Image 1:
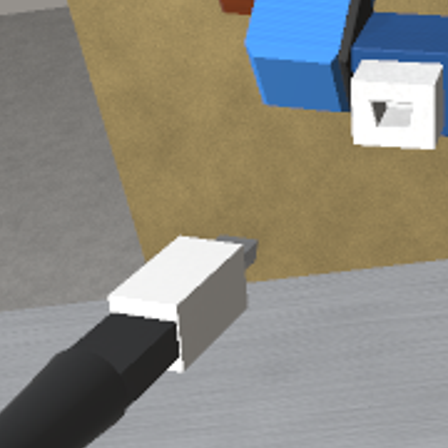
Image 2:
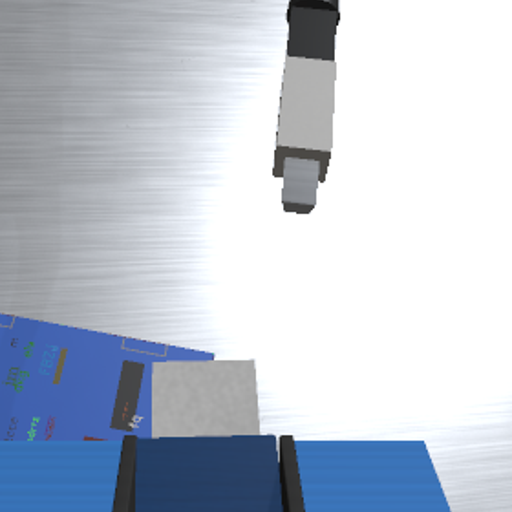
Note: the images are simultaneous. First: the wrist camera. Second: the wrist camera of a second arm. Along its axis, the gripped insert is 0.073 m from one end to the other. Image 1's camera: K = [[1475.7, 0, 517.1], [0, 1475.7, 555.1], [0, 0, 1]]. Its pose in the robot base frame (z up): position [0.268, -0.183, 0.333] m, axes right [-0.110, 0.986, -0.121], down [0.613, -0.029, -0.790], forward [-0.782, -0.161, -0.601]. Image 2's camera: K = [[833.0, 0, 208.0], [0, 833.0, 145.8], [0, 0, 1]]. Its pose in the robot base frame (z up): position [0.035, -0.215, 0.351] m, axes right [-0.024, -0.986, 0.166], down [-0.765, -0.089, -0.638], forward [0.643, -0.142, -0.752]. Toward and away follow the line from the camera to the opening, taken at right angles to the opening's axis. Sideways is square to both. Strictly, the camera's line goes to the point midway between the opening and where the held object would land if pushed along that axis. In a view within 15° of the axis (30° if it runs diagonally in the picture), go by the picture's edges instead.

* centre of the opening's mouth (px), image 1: (393, 115)
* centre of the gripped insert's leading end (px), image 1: (240, 247)
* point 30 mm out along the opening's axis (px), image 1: (351, 203)
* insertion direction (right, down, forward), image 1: [0.10, -0.59, 0.80]
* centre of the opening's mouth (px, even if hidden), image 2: (203, 376)
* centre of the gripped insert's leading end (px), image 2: (297, 208)
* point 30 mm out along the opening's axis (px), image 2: (196, 168)
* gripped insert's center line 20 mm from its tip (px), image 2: (306, 102)
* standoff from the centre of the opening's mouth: 2.8 cm
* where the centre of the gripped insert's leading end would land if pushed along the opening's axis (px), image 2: (320, 399)
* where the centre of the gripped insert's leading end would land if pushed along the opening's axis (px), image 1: (291, 162)
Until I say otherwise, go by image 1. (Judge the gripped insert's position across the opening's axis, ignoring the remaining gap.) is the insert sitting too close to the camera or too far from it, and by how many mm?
too far from the camera, 14 mm
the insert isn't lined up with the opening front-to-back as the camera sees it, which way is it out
back, away from the camera
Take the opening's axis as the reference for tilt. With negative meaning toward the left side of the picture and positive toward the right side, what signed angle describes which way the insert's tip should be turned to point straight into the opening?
-9.2°
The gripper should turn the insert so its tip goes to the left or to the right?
So the tip goes to the left.
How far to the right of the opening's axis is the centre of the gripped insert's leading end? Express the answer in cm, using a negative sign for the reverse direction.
-0.9
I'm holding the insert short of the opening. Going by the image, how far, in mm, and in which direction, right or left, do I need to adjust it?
9 mm, right
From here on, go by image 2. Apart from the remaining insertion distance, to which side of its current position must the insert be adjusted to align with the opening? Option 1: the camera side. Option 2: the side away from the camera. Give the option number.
1
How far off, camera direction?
9 mm too far from the camera.
